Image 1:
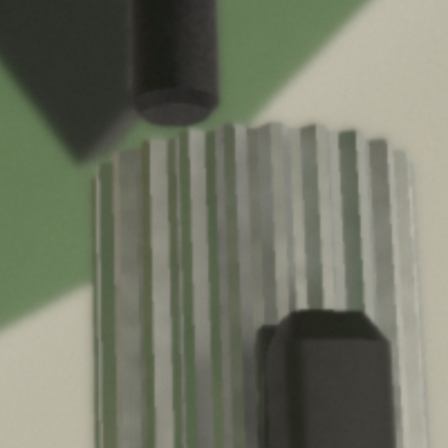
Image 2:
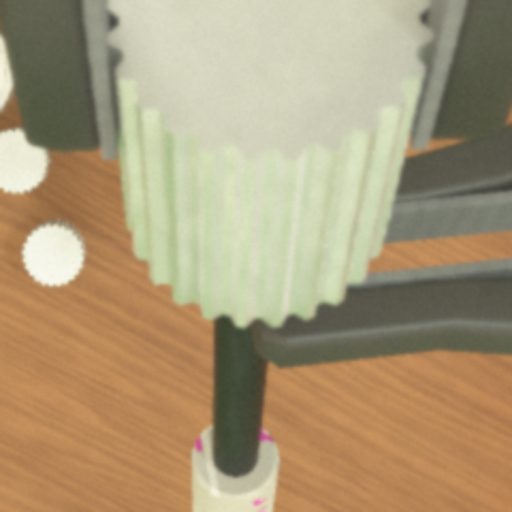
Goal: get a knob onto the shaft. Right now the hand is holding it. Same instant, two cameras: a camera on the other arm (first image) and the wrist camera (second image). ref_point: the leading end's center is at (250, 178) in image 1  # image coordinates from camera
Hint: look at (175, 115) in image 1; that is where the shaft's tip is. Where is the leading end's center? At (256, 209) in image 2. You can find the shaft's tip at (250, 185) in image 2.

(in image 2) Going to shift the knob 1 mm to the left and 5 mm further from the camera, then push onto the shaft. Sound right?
Yes. It's already straight, so go ahead.
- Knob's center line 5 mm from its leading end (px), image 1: (253, 251)
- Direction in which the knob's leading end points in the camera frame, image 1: [-0.01, -0.98, 0.20]
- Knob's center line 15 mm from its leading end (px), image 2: (263, 97)
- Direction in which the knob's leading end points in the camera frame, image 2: [0.02, 0.32, 0.95]
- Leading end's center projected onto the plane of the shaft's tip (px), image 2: (254, 236)
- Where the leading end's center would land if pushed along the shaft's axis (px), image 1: (248, 117)
